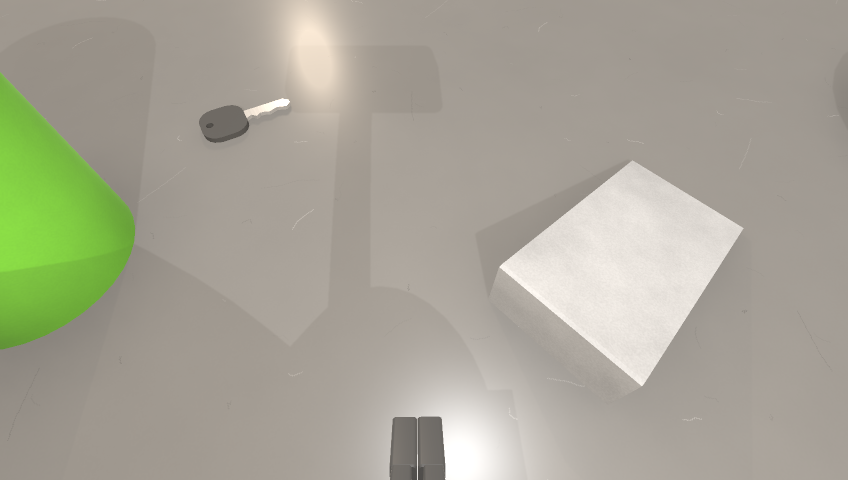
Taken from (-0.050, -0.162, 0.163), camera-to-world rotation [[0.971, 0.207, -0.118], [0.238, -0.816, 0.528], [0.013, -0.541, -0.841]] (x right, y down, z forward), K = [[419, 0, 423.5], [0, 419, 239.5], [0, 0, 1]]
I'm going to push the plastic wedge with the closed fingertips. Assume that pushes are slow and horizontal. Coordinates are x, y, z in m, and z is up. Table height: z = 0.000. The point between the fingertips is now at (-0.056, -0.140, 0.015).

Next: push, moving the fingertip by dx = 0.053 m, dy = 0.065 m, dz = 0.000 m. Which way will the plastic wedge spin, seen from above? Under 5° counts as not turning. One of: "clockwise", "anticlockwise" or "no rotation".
no rotation

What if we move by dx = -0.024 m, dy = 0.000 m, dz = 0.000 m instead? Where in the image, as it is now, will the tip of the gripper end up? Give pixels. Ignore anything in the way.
(346, 408)

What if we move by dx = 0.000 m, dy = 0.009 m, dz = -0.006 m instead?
(423, 401)
